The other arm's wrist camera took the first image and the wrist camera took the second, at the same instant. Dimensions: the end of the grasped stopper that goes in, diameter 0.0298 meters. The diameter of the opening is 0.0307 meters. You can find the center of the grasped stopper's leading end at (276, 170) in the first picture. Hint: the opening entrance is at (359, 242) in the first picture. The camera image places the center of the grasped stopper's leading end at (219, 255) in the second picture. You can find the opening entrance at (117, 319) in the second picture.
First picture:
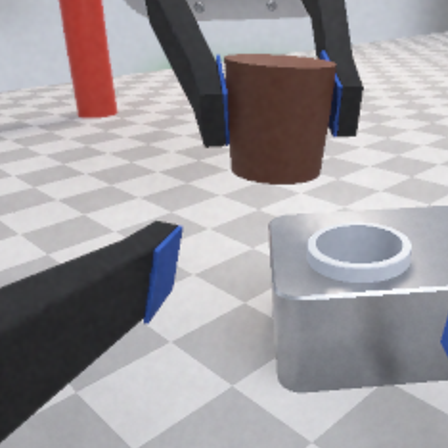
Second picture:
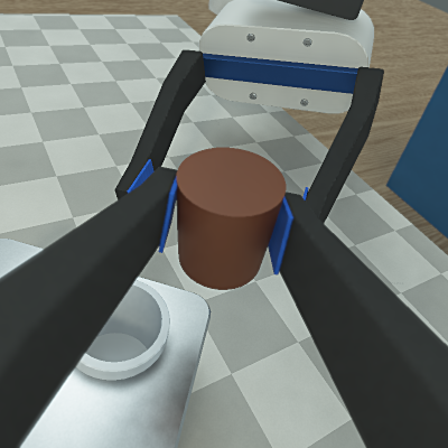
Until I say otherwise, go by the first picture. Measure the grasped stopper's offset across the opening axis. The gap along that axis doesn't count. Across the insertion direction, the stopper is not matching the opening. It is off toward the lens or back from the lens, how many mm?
Toward the lens, 14.8 mm.
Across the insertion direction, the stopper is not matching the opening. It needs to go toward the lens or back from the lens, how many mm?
Back from the lens, 14.8 mm.
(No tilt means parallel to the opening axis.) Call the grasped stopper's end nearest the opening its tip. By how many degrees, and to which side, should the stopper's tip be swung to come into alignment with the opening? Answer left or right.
5 degrees, right
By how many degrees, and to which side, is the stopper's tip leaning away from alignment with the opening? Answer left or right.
5 degrees, left
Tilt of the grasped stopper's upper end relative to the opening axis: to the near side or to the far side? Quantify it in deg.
1 deg to the far side
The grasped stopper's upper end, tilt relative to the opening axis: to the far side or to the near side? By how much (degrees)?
1 deg to the far side
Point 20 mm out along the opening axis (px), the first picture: (360, 189)
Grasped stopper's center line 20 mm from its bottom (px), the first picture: (278, 104)
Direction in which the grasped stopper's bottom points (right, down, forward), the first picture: [-0.07, 0.93, 0.36]
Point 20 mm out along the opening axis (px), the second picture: (121, 282)
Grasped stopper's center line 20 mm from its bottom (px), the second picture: (226, 210)
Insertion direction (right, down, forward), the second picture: [-0.20, 0.81, 0.55]
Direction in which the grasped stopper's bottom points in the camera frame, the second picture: [-0.11, 0.82, 0.56]
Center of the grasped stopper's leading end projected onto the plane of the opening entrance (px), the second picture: (203, 314)
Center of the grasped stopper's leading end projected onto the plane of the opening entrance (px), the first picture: (280, 263)
